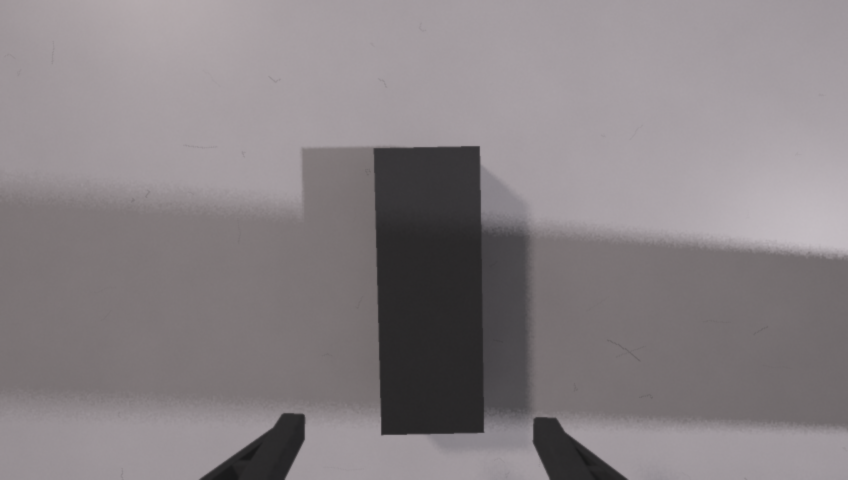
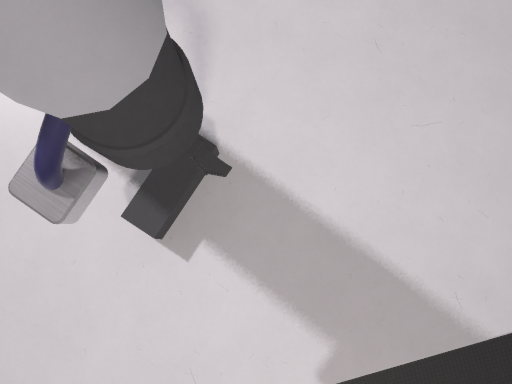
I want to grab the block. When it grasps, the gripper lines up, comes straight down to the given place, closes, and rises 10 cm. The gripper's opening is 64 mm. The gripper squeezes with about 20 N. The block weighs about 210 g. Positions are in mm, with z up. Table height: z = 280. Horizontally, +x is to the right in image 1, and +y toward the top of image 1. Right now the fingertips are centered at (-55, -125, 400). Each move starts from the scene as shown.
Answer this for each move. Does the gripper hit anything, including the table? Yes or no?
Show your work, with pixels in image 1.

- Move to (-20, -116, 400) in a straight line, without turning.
Path of the gripper's tip: (419, 428) to (543, 397)
Height above the table: 120 mm to 120 mm
Nothing is in the way.
Answer: No

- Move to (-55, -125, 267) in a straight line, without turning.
Path of the gripper's tip: (419, 428) to (420, 326)
Height above the table: 120 mm to -13 mm
After 121 mm, a finger hits the table at (498, 326).
Answer: Yes

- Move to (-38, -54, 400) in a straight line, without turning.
Path of the gripper's tip: (419, 428) to (481, 176)
Height above the table: 120 mm to 120 mm
Nothing is in the way.
Answer: No

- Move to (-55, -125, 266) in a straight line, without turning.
Path of the gripper's tip: (419, 428) to (420, 325)
Height above the table: 120 mm to -14 mm
After 121 mm, a finger hits the table at (498, 326).
Answer: Yes

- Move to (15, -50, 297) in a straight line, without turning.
Path of the gripper's tip: (419, 428) to (574, 177)
Height above the table: 120 mm to 17 mm
After 105 mm, a finger hits the block at (463, 215).
Answer: Yes
